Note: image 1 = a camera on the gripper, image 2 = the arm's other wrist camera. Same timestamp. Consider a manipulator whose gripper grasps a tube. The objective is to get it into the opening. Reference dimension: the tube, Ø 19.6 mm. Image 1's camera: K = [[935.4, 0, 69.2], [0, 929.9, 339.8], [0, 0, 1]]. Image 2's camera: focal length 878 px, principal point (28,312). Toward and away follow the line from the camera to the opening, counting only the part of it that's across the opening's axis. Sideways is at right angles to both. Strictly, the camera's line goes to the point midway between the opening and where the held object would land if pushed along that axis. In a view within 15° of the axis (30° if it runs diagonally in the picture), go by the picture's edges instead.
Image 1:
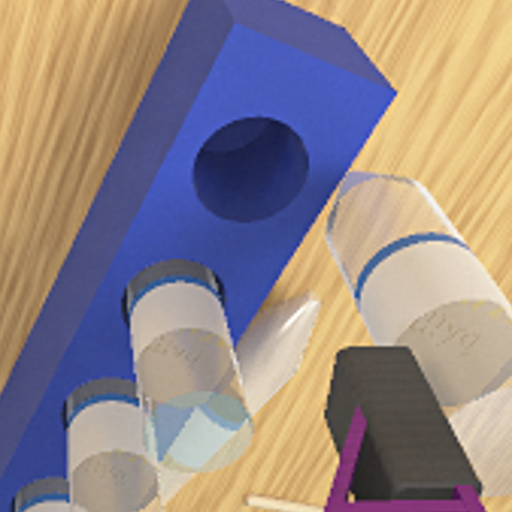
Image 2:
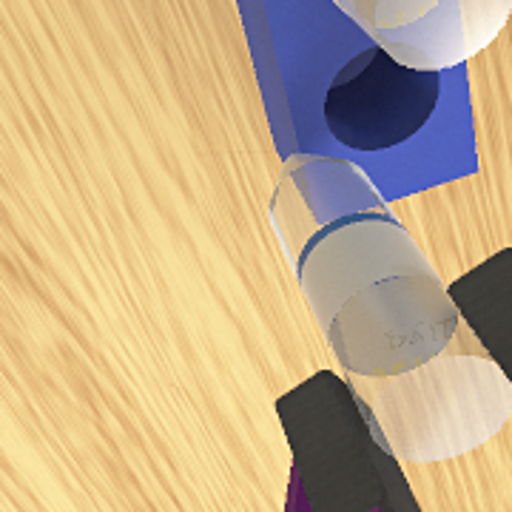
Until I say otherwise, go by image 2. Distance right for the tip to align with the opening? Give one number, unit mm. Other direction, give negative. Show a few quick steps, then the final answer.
Tip at (296,163), opening at (381,98)
Gap along the axis ≈ 1.8 mm
Pushed straight in, it lands at (293,159)
Its miss has a component of 106.8 px left
Scale that way ≈ 5.27 px/mm
Offset = 106.8 / 5.27 = 20.3 mm
Answer: 20.3
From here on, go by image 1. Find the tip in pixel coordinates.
(354,181)
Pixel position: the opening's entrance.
(250,171)
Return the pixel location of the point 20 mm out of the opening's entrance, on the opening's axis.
(269,220)
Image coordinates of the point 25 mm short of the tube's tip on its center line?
(392,245)
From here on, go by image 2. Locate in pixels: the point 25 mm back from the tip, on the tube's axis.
(331,224)
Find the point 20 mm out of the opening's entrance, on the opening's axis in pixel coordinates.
(419,141)
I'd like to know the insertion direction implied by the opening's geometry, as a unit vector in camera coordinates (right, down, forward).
[-0.01, -0.58, 0.81]
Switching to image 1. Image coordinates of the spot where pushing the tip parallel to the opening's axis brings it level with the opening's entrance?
(352,177)
